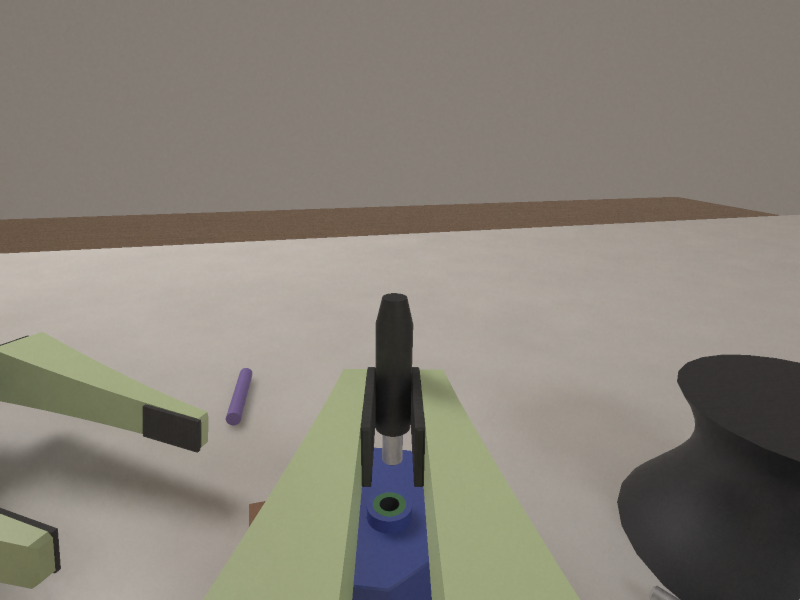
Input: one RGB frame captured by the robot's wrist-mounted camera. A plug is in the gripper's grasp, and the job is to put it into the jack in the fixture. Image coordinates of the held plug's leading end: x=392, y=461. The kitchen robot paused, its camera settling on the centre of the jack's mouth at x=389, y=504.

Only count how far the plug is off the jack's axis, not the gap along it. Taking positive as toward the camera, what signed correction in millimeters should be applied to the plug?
-4 mm
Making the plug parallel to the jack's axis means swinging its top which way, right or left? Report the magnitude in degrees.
0°
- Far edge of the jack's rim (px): x=389, y=497
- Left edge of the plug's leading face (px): x=385, y=461
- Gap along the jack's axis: 18 mm
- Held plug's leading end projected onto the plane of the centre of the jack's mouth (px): x=391, y=514
